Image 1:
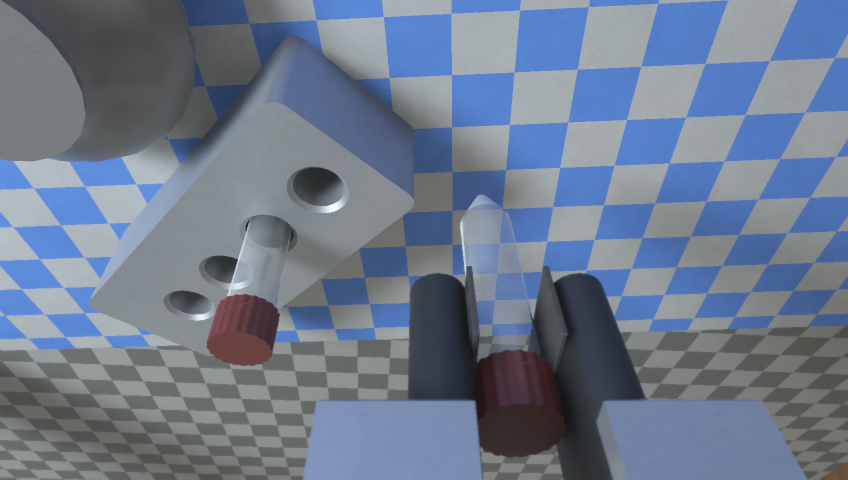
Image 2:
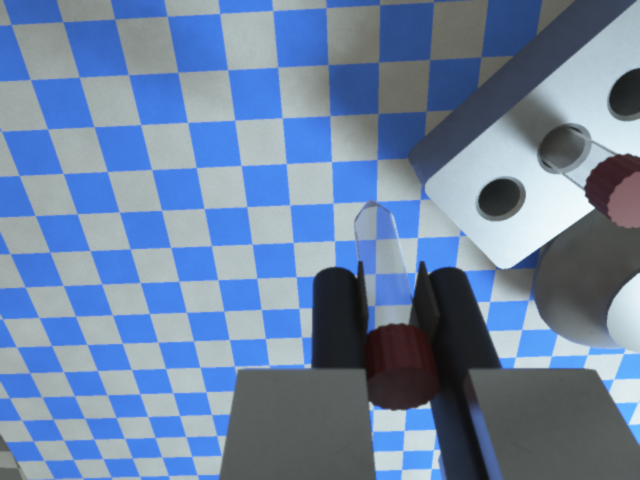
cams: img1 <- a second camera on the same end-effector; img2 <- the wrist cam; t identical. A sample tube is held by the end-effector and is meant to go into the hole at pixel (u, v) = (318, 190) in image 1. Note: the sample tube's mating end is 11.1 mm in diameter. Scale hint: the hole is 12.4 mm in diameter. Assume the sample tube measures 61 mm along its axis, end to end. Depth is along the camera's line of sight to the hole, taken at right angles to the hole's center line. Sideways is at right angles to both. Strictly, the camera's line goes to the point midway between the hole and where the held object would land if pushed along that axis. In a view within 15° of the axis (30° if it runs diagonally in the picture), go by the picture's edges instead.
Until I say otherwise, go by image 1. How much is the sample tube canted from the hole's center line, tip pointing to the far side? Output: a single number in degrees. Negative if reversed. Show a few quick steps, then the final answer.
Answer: If it were straight, the sample tube would be seen about 43° from end-on
It's seen about 34° from end-on
Its tail end leans 43 - 34 = 9° to the near side, so its tip points to the far side
So: 9

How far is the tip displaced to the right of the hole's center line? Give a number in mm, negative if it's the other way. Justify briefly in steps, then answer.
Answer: Tip at [481, 199], hole at [318, 190]
Gap along the axis ≈ 3.2 mm
Pushed straight in, it lands at [480, 190]
Its miss has a component of 162.1 px right
Scale that way ≈ 4.19 px/mm
Offset = 162.1 / 4.19 = 38.7 mm
So: 38.7
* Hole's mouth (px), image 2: [500, 199]
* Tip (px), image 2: [370, 203]
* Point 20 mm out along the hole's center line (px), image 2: [527, 231]
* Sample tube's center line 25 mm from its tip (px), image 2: [380, 259]
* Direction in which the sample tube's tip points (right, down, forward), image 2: [0.00, -0.61, 0.79]
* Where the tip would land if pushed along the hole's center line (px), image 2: [369, 199]

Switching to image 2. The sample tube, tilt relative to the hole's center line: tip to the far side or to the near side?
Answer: Near side

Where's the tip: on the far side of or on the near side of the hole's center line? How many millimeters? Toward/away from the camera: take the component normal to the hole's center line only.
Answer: 20.8 mm to the near side

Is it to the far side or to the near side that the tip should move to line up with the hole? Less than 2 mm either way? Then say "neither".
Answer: Far side
